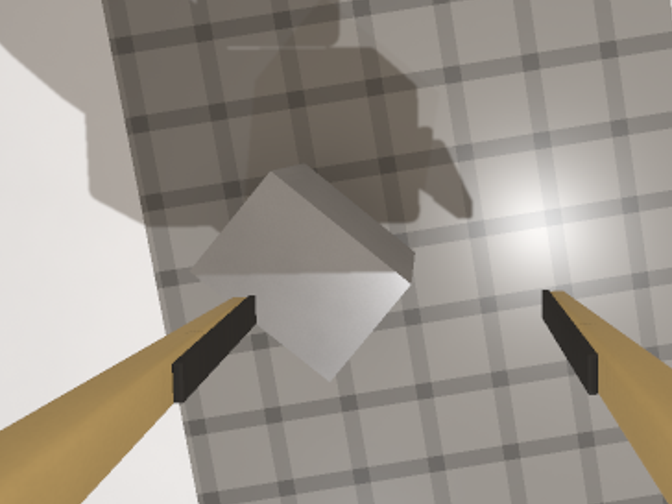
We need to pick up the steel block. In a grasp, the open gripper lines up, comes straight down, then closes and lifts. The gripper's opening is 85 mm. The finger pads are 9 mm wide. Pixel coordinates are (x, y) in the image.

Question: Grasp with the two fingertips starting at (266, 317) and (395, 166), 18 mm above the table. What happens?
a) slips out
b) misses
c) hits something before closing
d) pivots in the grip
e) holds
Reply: e
